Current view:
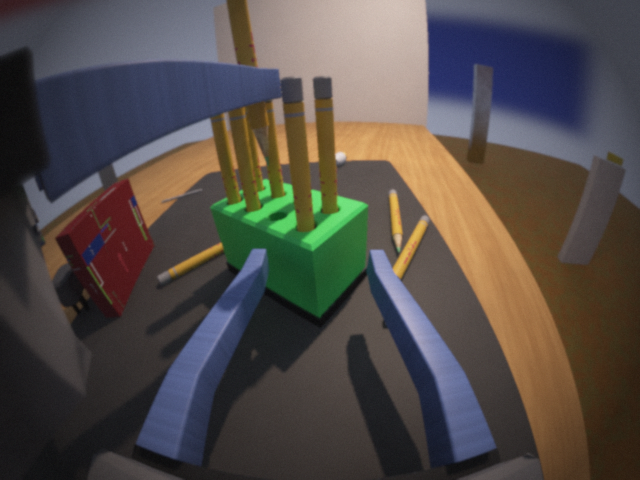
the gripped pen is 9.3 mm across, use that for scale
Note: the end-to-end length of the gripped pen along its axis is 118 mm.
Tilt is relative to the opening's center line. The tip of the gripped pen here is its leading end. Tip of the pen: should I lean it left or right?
Left.
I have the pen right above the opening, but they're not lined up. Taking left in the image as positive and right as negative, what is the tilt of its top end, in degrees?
4°
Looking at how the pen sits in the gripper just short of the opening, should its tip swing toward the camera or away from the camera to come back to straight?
Its tip should swing 4° toward the camera.
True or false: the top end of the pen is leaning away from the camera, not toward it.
False
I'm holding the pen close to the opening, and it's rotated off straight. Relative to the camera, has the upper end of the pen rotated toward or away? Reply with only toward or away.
toward
